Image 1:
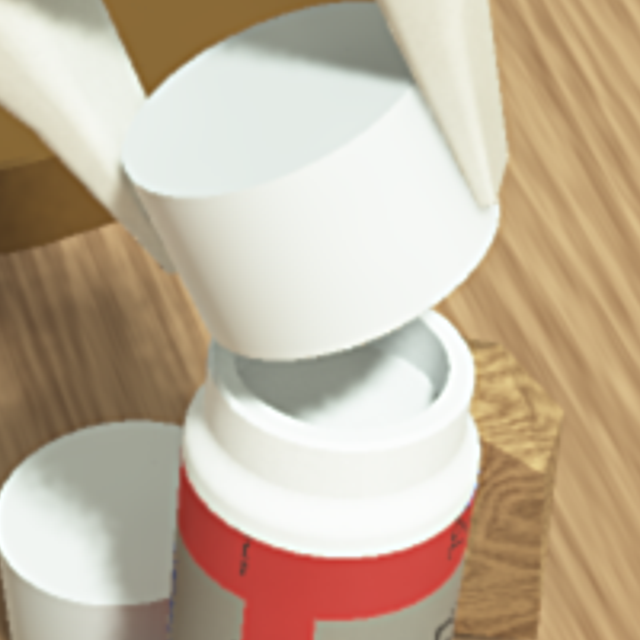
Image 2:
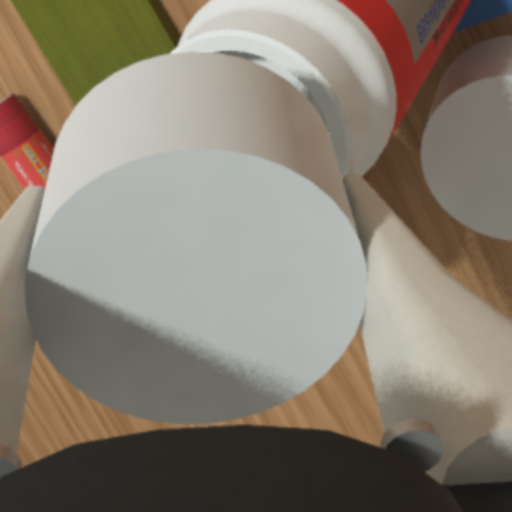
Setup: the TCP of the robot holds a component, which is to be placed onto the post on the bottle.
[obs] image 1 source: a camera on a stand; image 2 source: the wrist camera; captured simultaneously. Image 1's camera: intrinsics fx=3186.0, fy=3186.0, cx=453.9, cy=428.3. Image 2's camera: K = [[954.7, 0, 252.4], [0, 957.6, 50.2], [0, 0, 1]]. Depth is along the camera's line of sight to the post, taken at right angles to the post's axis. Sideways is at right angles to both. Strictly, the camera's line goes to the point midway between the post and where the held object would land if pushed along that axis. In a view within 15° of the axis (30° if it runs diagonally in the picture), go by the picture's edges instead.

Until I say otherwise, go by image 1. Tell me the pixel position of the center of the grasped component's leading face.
[350, 259]
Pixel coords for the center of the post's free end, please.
[341, 358]
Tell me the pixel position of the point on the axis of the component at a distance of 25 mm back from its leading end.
[280, 111]
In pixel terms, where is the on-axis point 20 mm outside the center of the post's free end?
[355, 246]
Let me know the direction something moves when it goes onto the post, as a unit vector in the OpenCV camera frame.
[-0.11, 0.76, 0.64]
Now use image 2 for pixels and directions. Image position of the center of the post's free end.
[245, 133]
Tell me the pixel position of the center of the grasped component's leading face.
[194, 179]
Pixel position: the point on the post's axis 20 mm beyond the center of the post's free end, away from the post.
[193, 194]
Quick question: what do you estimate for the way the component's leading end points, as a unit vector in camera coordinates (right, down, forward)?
[-0.07, -0.42, 0.90]
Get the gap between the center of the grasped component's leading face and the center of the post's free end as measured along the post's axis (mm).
20 mm
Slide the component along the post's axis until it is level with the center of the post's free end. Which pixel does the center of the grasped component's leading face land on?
[246, 121]
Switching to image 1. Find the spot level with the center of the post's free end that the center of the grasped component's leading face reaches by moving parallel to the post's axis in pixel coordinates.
[337, 369]
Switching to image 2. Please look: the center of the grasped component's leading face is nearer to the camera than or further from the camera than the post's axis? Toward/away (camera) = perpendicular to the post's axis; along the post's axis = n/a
Nearer
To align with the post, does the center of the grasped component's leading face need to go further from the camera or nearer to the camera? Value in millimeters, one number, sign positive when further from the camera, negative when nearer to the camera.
2
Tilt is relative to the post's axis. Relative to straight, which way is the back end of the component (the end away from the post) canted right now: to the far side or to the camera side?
Camera side
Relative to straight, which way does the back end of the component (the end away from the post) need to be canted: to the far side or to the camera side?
Far side
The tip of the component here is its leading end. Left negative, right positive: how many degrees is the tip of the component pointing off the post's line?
-21.8°
